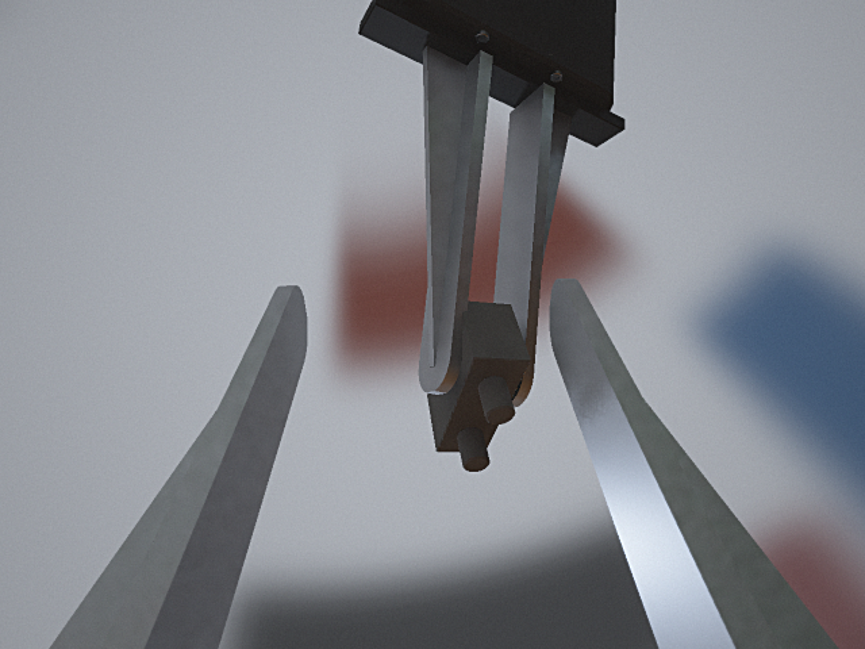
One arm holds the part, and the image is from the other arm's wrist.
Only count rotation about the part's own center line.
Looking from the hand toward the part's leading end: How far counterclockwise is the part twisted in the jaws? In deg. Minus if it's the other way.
-14
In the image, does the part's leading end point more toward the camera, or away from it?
Toward
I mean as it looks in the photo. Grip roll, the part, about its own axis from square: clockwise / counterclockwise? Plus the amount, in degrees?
Counterclockwise, 14 degrees
